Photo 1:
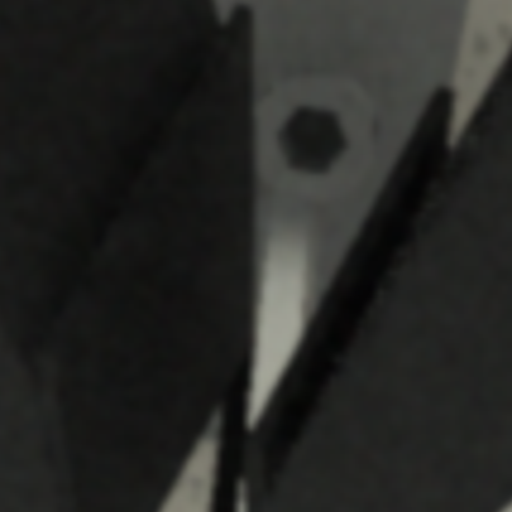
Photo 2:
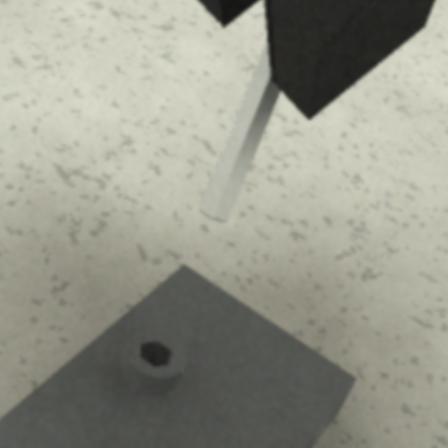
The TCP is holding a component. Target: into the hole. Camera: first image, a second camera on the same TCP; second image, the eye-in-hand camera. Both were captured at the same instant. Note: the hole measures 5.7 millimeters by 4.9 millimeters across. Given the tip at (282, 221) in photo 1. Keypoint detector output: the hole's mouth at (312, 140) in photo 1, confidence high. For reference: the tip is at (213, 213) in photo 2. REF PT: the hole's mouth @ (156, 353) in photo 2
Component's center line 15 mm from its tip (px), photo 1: (272, 324)
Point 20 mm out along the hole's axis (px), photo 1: (292, 187)
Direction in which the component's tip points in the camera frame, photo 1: [0.08, -0.58, 0.81]
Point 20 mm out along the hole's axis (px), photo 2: (195, 256)
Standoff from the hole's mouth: 28 mm
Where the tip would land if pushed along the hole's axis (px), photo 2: (158, 350)
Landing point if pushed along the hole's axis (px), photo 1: (311, 151)
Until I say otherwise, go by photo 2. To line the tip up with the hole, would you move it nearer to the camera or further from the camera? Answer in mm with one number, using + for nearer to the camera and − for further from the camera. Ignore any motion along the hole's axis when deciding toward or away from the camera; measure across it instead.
1
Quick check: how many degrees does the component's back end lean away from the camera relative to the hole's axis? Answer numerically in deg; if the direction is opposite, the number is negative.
14
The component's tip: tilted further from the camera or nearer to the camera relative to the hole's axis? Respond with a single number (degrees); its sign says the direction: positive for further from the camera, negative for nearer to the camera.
-14
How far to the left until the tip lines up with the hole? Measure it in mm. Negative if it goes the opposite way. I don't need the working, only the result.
0
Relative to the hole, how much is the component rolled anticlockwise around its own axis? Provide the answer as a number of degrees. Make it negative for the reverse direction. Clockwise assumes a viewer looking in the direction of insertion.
-10
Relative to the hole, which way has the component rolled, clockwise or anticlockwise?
Clockwise
